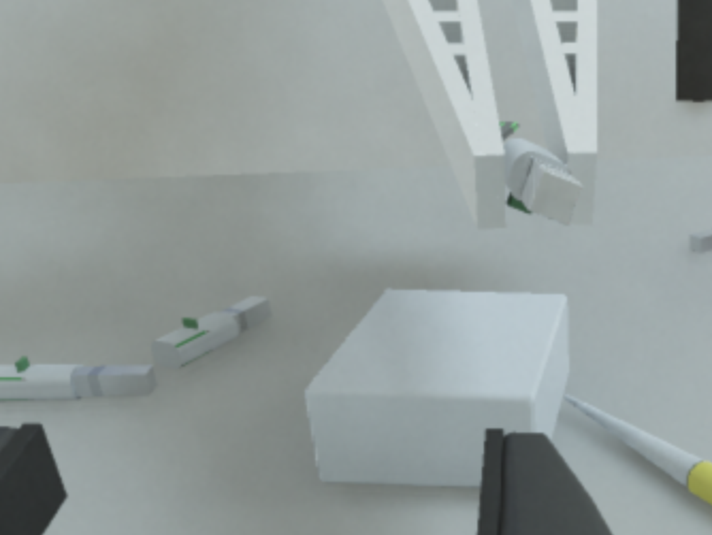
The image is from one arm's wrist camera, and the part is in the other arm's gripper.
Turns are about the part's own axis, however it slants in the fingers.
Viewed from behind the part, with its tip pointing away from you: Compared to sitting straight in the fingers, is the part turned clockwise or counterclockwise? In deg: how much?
Counterclockwise, 23°
